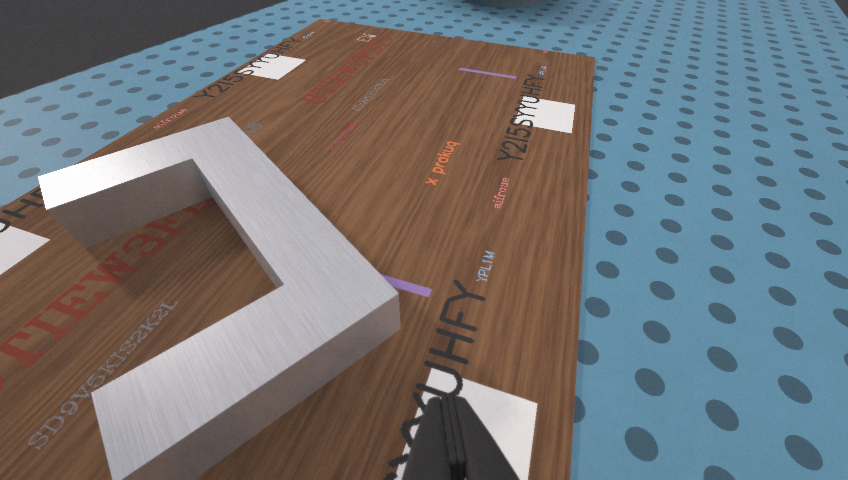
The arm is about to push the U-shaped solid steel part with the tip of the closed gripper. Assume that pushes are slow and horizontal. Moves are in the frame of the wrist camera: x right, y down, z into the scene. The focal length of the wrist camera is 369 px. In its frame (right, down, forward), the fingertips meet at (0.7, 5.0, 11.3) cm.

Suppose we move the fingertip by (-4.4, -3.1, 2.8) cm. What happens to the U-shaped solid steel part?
It slides along with almost no turn.

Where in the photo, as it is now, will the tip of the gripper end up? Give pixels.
(326, 289)
